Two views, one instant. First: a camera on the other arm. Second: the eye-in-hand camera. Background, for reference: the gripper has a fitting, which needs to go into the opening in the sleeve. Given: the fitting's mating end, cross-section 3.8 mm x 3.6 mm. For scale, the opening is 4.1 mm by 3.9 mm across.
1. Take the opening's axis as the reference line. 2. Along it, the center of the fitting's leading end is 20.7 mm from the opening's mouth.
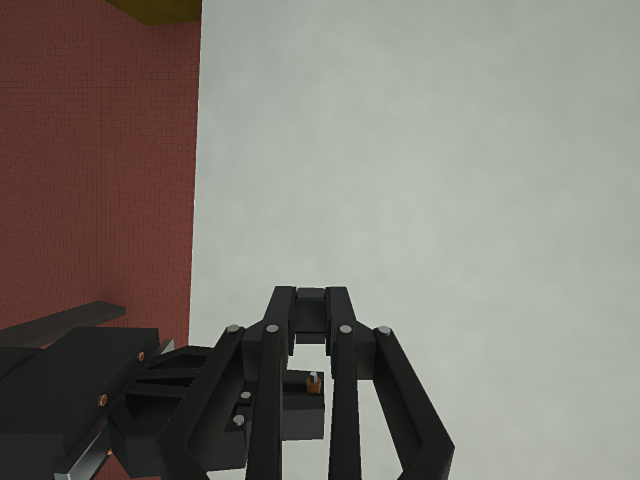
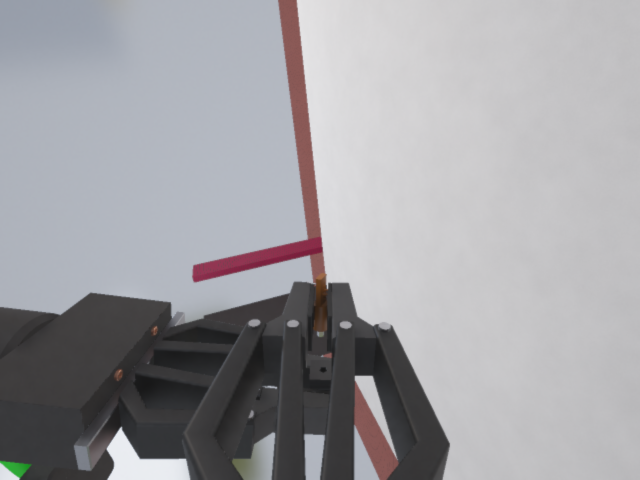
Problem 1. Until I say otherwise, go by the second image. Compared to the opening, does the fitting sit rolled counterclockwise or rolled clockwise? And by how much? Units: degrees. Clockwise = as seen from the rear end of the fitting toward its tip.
Unclear from this view: probably between 53 degrees clockwise and 20 degrees clockwise. A closer look or another angle would help.

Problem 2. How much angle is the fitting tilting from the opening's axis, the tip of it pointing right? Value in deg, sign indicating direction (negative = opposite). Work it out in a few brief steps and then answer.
Tip at (320, 335)
30 mm back along its center line: (321, 282)
If it were straight, that would be at (321, 283)
The difference has a component of 0.0 px left
At about 2.07 px/mm, that's 0.0 / 2.07 = 0.0 mm
Its rear end leans asin(0.0 / 30) = 0° that way
=> 0

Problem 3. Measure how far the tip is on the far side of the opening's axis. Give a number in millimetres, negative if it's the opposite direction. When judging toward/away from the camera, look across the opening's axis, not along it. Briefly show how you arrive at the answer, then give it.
The second image: tip at (320, 335), opening at (323, 369)
The first image: tip at (313, 373), opening at (310, 336)
Let g be the gap along the axis, d the offset away from the second image's camera, and s the offset to the right in the second image
s ≈ -1.6 mm
In the second image it looks 16.5 mm out along the axis: 0.74 g + 0.68 d = 16.5
In the first image it looks 1.7 mm across the axis (right is positive): 1.0 d + 0.03 s = 1.7
Solving: g = 20.7 mm, d = 1.7 mm
=> +1.7

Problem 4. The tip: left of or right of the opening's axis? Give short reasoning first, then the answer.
Tip at (320, 335), opening at (323, 369)
Gap along the axis ≈ 20.7 mm
Pushed straight in, it lands at (320, 367)
Its miss has a component of 3.0 px left
Scale that way ≈ 1.87 px/mm
Offset = 3.0 / 1.87 = 1.6 mm
=> left

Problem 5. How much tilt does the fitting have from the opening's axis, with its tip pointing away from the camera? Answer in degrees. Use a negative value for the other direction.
-1
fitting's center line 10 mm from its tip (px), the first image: (313, 389)
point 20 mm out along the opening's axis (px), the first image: (310, 370)
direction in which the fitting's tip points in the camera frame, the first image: [0.00, -0.97, -0.24]
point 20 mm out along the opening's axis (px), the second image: (323, 338)
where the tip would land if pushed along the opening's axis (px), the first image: (313, 337)

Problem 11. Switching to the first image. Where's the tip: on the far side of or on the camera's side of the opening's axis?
camera's side

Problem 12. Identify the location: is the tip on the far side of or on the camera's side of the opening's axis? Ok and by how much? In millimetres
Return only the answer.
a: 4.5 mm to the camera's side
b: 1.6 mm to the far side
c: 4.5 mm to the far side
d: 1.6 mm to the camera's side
d
